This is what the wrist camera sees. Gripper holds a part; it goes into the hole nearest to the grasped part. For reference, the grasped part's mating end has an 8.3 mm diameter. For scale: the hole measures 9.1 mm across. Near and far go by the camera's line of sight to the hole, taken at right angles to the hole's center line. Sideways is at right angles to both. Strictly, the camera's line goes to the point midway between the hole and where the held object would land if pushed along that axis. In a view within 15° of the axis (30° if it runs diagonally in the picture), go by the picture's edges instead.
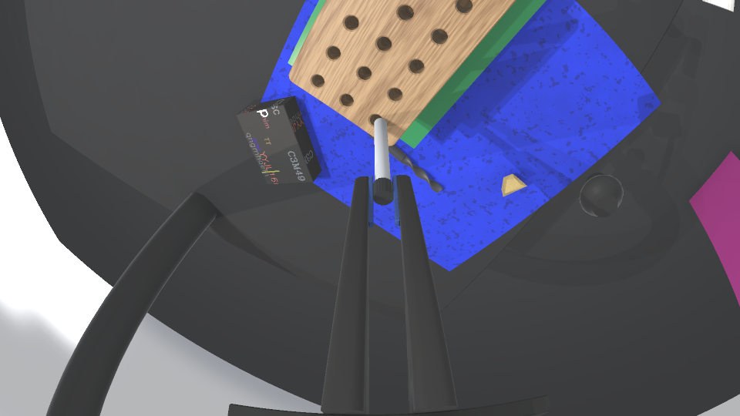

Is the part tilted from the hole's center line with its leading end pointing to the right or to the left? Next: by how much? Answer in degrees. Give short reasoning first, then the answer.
Leading end at (380, 122)
50 mm back along its center line: (382, 170)
If it were straight, that would be at (356, 162)
The difference has a component of 26.1 px to the right
At about 1.84 px/mm, that's 26.1 / 1.84 = 14.2 mm
Its back end leans asin(14.2 / 50) = 16° that way, so its leading end points to the left
Final answer: Left, 16 degrees

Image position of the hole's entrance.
(376, 120)

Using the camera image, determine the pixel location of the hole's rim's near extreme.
(379, 115)

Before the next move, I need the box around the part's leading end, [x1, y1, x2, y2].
[374, 118, 386, 127]

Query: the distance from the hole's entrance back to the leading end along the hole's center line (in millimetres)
1.2 mm

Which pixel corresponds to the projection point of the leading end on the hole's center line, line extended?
(375, 121)

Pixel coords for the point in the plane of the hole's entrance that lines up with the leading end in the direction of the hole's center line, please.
(380, 122)
